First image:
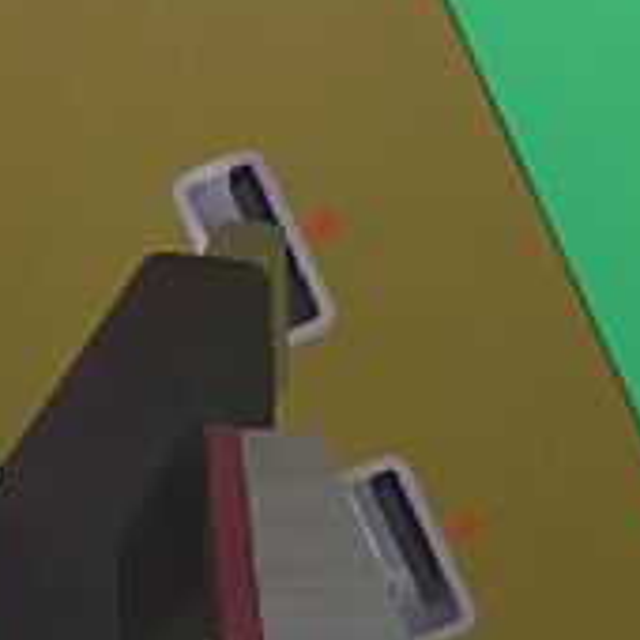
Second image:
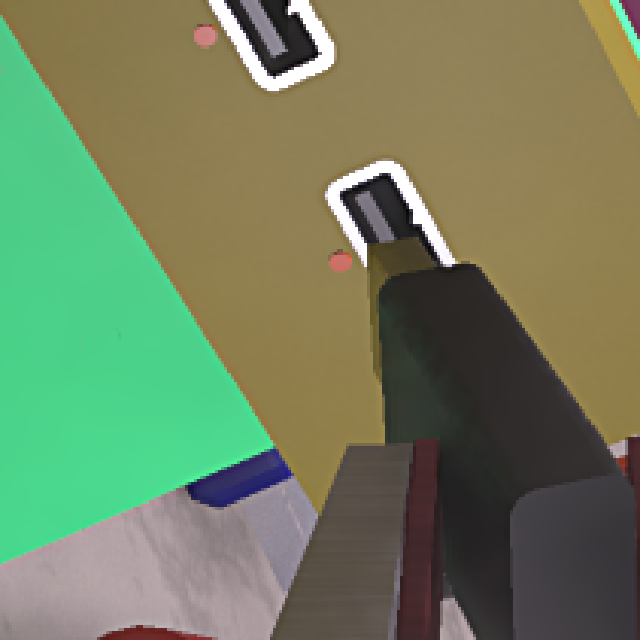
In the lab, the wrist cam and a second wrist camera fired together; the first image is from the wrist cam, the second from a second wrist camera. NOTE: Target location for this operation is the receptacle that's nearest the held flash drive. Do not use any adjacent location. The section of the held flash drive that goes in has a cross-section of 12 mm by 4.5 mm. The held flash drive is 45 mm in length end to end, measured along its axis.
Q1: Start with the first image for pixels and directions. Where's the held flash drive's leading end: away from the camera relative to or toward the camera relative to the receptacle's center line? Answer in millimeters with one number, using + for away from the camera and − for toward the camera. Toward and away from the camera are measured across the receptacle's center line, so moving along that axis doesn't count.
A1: 0
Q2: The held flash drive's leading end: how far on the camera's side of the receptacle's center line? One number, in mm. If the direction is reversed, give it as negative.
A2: 0
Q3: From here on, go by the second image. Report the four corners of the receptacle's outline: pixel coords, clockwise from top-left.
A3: (335, 192), (389, 168), (452, 279), (399, 301)
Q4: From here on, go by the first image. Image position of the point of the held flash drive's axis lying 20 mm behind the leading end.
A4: (175, 441)
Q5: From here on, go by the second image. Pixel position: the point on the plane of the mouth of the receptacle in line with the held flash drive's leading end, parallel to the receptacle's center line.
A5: (393, 236)
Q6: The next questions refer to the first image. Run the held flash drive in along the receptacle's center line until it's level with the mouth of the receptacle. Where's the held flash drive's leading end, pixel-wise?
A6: (254, 252)
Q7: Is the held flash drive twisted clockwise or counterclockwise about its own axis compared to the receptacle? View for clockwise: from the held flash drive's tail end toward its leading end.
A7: Clockwise
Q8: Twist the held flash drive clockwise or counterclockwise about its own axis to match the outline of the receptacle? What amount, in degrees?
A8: Counterclockwise, 24 deg
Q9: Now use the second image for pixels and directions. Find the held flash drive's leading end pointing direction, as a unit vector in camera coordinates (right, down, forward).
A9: [-0.31, -0.26, 0.91]
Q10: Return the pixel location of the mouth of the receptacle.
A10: (394, 236)
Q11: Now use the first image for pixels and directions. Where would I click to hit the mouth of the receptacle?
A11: (253, 252)
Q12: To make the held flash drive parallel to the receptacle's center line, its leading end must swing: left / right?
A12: Left
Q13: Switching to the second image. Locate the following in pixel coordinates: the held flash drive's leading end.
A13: (394, 304)
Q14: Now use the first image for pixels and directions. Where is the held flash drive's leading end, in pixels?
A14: (255, 302)
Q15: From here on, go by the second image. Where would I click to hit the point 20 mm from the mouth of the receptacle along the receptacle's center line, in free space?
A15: (396, 367)
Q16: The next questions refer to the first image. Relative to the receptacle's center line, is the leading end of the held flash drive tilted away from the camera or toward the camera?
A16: Toward
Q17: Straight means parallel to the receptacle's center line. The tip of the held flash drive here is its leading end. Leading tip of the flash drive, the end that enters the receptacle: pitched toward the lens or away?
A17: Toward the lens
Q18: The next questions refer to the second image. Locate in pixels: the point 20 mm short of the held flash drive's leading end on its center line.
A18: (463, 417)
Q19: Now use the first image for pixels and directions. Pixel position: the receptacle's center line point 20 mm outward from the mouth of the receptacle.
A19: (256, 350)
